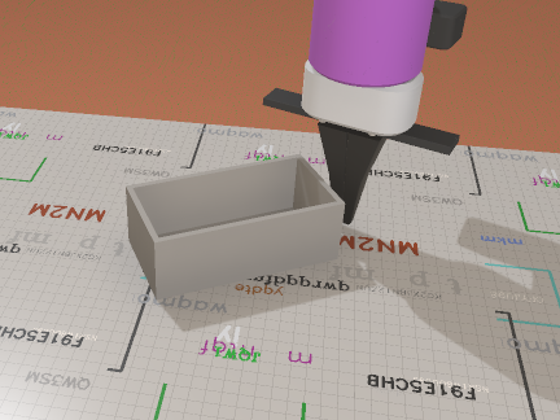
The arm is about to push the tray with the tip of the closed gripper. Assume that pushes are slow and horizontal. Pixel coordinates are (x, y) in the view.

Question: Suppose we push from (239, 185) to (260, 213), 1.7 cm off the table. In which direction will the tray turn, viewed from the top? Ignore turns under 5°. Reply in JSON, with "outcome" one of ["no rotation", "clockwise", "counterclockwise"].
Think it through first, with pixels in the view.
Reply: In the view, it goes mostly down.
The center of mass is at (232, 228).
The push's line passes right of the center of mass.
Pushing down, right of the center of mass, turns it clockwise.
Answer: {"outcome": "clockwise"}
